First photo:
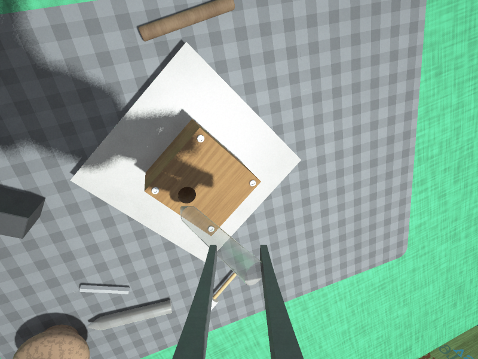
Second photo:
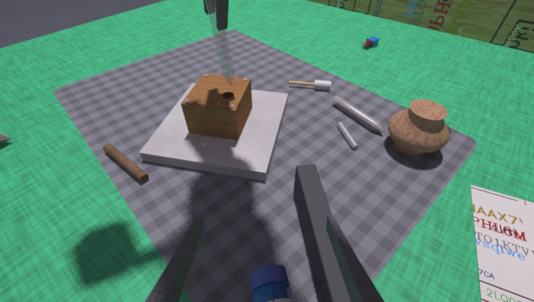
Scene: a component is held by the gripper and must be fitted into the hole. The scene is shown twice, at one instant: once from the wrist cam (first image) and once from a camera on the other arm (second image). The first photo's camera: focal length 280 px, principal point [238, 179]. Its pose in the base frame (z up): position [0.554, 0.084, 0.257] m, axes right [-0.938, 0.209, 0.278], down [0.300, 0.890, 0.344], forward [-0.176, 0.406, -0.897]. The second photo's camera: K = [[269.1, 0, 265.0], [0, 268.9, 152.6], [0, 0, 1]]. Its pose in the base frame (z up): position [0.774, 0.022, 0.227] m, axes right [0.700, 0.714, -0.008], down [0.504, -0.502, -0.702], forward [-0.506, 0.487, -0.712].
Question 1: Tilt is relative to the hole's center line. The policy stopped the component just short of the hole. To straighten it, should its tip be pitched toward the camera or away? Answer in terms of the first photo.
Its tip should be pitched away from the camera.
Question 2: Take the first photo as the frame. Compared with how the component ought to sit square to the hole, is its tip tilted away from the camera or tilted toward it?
Toward it
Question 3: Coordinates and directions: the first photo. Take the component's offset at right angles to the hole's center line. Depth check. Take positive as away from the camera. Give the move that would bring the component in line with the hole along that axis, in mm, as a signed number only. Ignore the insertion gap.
-2.1
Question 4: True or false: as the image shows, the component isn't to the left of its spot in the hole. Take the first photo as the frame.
False
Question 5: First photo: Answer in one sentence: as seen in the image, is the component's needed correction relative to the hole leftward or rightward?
Its needed correction is rightward.
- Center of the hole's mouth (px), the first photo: [186, 195]
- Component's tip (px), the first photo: [182, 208]
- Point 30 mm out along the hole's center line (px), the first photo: [191, 212]
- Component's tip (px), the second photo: [231, 84]
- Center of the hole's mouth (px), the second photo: [228, 95]
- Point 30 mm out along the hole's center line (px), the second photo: [225, 70]
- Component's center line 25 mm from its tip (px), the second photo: [225, 60]
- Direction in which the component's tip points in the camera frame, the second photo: [0.16, 0.87, 0.46]
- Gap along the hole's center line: 15.2 mm
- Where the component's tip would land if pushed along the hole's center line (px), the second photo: [232, 96]
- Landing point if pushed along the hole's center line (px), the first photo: [180, 199]
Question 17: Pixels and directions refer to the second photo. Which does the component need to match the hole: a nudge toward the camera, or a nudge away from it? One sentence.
It needs a nudge away from the camera.
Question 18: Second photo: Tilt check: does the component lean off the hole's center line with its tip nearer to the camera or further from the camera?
Nearer
